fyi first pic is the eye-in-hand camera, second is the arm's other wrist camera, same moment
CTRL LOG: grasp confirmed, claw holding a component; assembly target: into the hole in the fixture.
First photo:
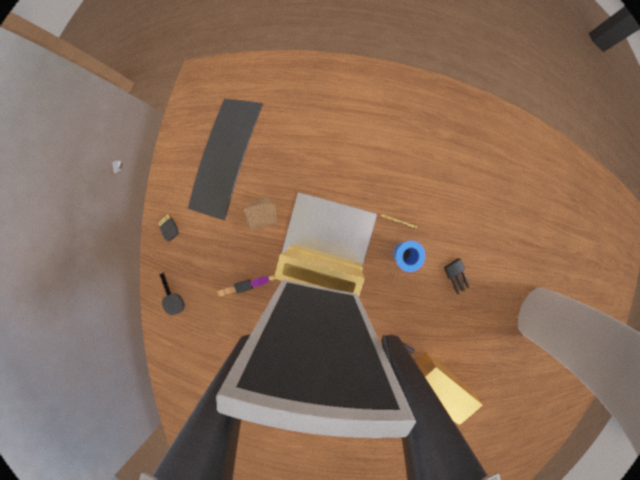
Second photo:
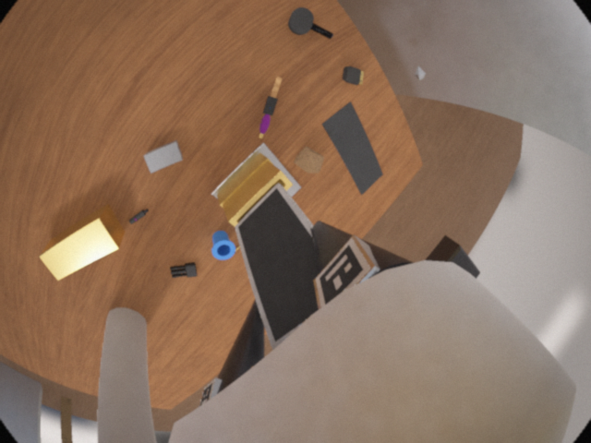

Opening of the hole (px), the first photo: (318, 278)
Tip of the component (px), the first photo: (319, 292)
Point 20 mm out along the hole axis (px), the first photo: (316, 285)
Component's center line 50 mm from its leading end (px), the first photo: (319, 320)
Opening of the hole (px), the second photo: (261, 202)
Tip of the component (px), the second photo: (258, 207)
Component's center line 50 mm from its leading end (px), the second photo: (274, 240)
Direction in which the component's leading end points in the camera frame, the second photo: [-0.36, -0.52, 0.77]
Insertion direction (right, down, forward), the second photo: [-0.43, -0.47, 0.77]
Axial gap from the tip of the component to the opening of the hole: 14 mm
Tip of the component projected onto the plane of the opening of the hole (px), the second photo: (254, 201)
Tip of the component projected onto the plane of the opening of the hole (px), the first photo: (320, 287)
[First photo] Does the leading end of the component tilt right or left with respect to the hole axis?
Left
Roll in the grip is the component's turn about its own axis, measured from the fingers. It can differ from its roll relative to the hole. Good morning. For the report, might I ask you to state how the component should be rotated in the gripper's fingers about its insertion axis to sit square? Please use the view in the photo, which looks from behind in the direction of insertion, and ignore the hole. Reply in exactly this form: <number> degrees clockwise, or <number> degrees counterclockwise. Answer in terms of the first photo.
12 degrees counterclockwise
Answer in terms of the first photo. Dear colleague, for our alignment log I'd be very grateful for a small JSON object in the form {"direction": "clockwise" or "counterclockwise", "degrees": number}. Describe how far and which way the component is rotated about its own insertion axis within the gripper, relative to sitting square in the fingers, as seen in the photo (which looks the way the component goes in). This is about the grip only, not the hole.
{"direction": "clockwise", "degrees": 12}
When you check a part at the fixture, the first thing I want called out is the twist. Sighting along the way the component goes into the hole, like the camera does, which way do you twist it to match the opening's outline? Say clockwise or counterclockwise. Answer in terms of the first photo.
clockwise
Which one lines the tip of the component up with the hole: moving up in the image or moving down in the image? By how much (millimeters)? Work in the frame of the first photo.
Up, 7 mm
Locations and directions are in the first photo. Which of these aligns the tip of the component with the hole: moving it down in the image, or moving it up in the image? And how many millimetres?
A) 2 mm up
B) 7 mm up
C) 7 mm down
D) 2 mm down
B
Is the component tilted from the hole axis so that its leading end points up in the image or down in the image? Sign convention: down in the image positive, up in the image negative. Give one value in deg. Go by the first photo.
-2
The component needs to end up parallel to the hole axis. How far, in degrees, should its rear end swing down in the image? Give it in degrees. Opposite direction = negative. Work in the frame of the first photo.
-2
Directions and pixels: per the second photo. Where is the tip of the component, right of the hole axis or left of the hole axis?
Left
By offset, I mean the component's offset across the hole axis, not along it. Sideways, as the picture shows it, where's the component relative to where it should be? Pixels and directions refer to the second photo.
Too far left
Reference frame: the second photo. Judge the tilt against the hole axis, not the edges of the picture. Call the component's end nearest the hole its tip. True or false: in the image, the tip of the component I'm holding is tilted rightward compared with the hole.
True
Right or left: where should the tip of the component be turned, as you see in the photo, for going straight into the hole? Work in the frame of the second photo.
left
